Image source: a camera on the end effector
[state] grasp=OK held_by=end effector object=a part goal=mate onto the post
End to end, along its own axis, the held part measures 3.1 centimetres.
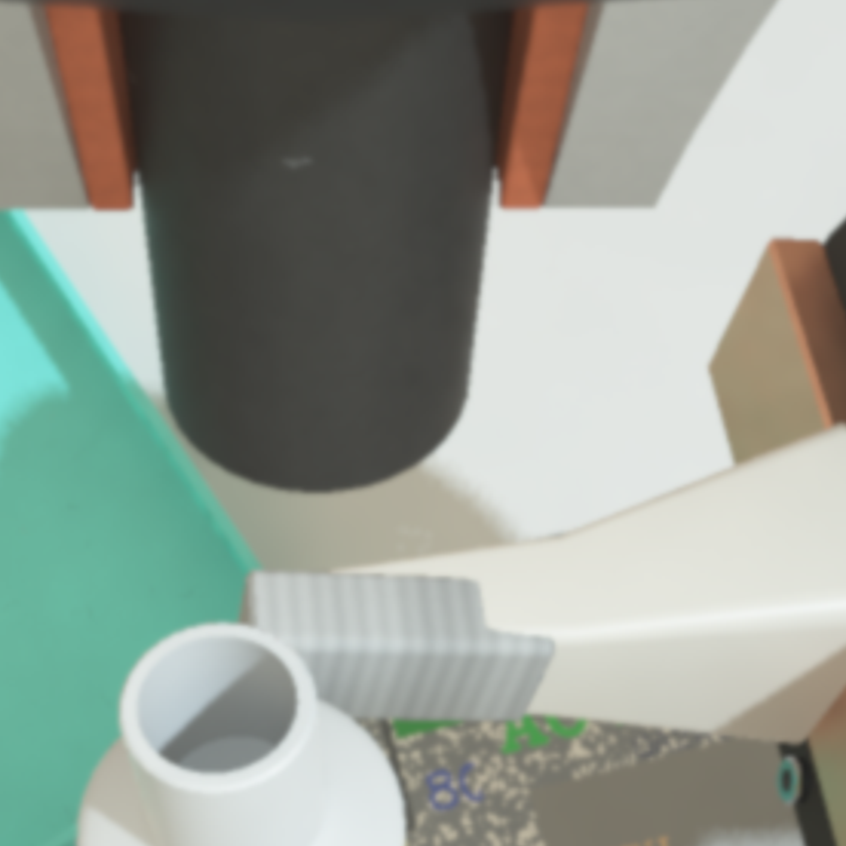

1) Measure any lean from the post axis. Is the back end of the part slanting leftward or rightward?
It slants rightward.

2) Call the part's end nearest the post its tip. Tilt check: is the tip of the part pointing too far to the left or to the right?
left

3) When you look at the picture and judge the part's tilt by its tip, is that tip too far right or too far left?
The tip is too far left.

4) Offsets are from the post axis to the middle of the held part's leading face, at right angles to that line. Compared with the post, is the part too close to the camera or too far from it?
Too far

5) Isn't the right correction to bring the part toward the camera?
Yes

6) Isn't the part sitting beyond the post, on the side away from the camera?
Yes

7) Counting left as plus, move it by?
9.0 mm
